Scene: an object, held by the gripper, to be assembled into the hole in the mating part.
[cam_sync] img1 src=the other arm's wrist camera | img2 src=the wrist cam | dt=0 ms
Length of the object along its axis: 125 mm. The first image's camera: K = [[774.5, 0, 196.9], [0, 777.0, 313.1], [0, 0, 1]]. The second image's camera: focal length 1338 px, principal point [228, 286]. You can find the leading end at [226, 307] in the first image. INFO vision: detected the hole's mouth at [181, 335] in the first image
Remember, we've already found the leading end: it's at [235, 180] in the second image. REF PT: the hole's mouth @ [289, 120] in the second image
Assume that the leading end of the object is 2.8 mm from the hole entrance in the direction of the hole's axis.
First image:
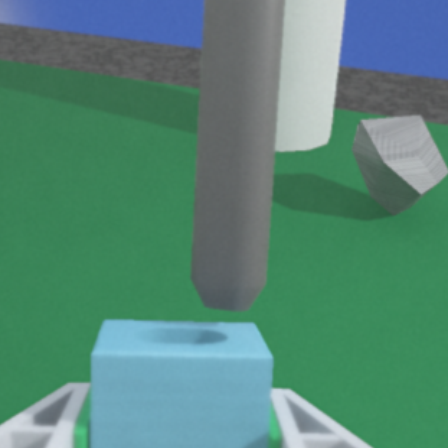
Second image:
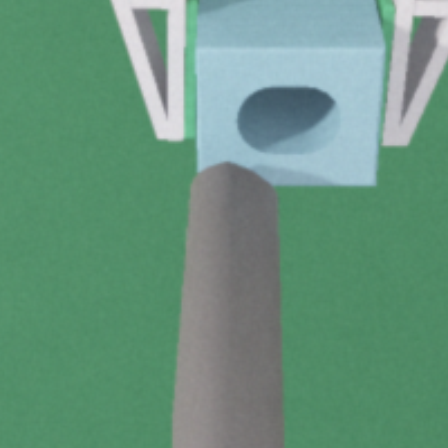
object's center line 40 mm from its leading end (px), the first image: [242, 27]
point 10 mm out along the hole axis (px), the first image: [183, 265]
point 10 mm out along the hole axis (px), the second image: [292, 158]
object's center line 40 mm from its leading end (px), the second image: [230, 375]
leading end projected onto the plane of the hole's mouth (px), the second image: [235, 169]
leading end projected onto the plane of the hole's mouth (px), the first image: [225, 325]
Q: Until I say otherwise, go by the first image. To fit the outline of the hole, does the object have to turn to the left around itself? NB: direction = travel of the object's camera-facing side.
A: no
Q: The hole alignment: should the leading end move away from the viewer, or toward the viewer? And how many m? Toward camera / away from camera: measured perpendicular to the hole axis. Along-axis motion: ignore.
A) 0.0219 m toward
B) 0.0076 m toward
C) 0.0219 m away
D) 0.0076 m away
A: B
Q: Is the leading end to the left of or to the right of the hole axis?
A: right
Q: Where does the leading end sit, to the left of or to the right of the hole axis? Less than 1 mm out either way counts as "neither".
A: right
